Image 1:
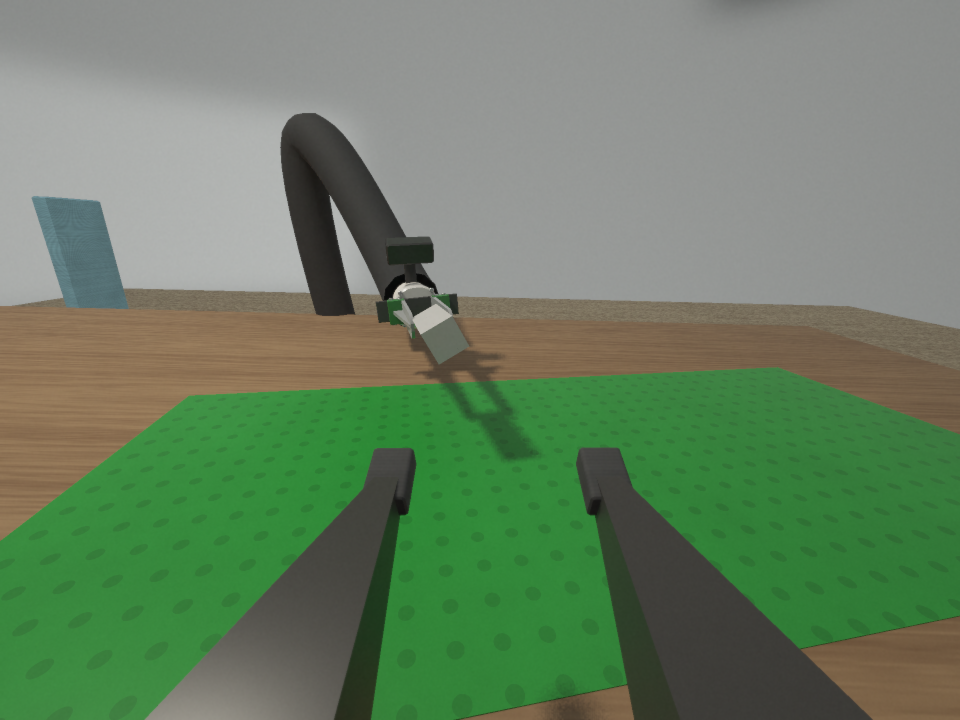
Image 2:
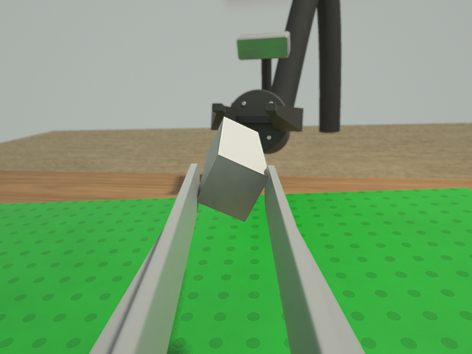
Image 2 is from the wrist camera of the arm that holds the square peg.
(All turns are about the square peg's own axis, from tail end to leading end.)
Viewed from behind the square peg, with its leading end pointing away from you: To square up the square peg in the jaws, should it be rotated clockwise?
no

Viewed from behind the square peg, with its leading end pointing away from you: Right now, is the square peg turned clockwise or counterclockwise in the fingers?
clockwise

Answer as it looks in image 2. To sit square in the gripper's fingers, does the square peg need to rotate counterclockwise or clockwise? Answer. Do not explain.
counterclockwise

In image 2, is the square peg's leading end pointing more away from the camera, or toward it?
away
